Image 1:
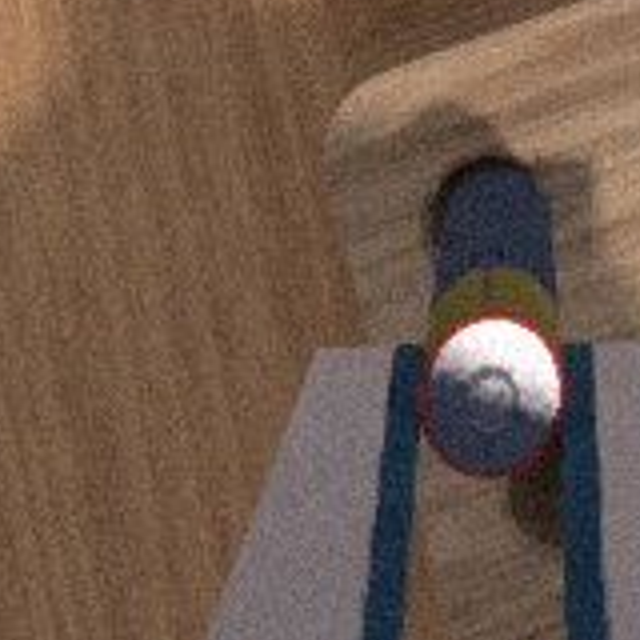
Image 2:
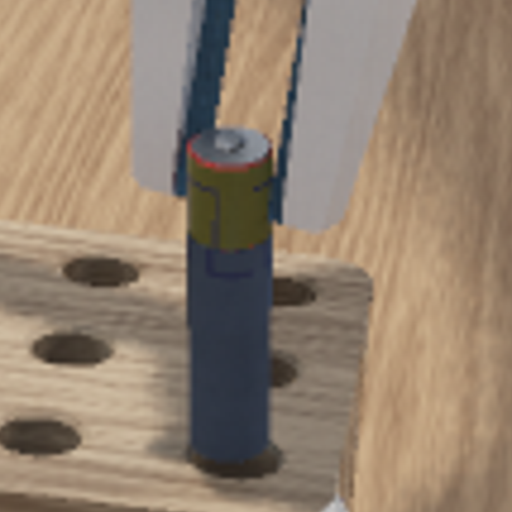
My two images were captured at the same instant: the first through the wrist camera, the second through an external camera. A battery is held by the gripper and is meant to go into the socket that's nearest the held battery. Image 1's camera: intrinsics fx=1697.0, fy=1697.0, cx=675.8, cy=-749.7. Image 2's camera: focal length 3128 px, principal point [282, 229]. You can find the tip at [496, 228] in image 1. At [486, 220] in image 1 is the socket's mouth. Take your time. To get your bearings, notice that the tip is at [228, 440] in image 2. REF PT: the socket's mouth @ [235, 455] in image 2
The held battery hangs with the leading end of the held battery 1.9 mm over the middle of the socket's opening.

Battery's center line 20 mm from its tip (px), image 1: [495, 292]
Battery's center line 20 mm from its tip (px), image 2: [229, 310]
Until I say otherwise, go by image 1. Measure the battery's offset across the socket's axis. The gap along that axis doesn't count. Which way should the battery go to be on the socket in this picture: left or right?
left
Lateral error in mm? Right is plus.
1.0 mm
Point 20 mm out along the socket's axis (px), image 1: [482, 321]
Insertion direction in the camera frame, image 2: [-0.08, 0.91, 0.41]
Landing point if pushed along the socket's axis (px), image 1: [497, 219]
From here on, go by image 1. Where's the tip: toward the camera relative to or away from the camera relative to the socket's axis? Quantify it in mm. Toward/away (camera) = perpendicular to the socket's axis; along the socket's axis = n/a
0.1 mm toward
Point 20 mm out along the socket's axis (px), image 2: [246, 315]
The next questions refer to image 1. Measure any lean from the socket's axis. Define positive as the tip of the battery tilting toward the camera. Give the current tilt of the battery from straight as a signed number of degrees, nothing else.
-9
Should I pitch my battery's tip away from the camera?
No.
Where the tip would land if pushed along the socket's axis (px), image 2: [227, 453]
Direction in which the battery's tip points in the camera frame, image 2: [-0.01, 0.85, 0.53]
